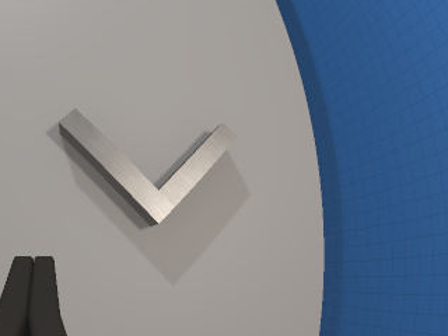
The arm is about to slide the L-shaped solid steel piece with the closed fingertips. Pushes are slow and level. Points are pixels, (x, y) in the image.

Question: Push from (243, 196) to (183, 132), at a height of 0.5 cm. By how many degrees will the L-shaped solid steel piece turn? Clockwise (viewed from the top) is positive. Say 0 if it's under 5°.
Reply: -30
